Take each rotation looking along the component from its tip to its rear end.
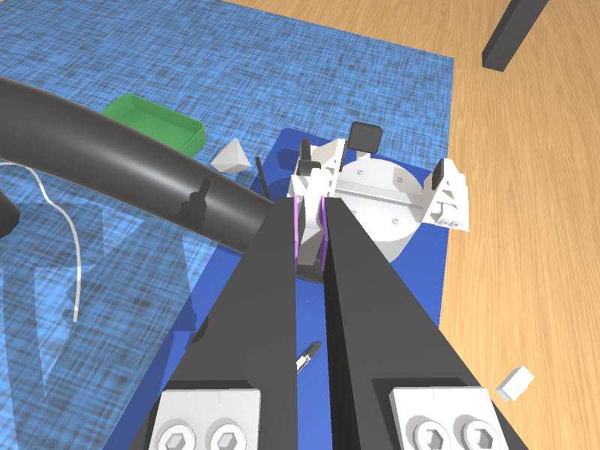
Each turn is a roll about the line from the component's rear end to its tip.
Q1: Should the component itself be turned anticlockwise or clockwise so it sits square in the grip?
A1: clockwise
